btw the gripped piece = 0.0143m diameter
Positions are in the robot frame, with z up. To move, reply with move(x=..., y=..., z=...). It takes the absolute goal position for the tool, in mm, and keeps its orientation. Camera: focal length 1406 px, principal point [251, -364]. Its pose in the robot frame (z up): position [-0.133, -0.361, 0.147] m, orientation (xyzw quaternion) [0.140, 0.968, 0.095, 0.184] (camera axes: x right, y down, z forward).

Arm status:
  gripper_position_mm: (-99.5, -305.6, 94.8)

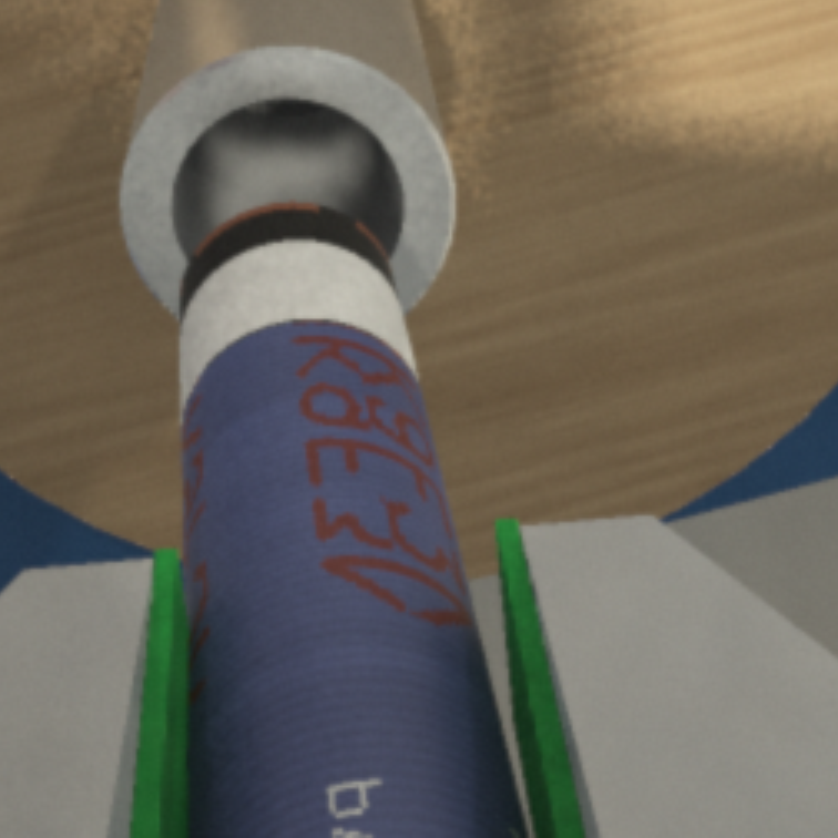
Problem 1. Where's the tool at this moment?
(-99.5, -305.6, 94.8)
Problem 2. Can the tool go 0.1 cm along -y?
move(x=-99.5, y=-306.6, z=94.8)
